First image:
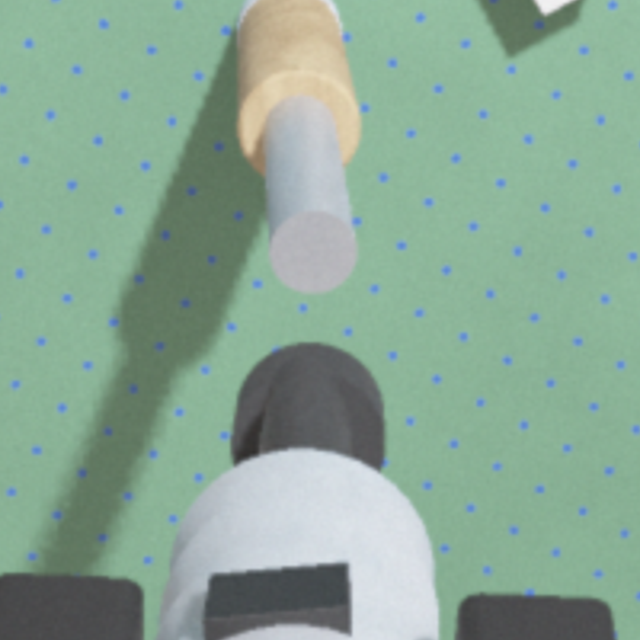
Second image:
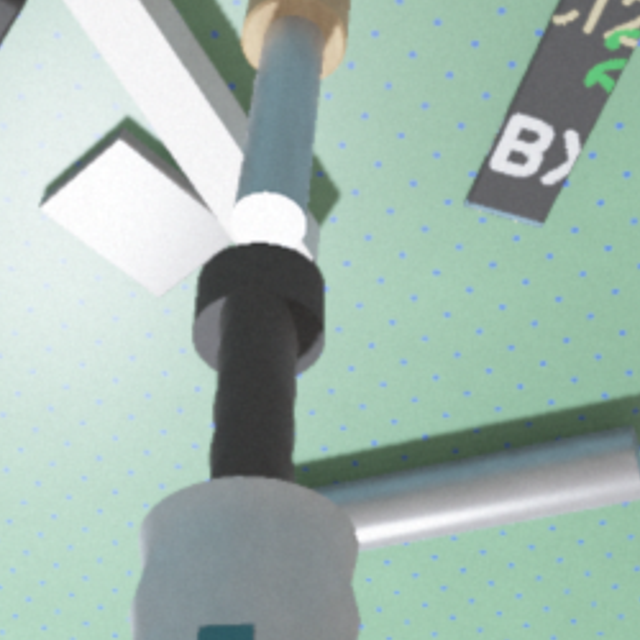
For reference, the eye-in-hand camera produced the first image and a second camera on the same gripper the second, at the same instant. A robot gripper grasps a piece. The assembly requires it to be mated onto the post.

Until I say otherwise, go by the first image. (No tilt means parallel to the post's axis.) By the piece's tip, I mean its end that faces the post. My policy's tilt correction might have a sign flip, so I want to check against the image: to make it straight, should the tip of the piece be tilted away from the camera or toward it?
The tip should be tilted toward the camera.
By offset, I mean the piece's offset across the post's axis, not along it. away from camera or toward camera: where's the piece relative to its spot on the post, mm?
away from camera, 8.1 mm
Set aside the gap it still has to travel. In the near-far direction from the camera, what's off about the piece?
It's too far from the camera.
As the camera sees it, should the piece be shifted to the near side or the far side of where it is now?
the near side
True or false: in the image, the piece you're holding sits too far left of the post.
True
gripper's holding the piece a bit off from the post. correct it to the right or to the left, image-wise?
to the right
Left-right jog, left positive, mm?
-2.0 mm
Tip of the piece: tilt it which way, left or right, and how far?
2.8° to the left
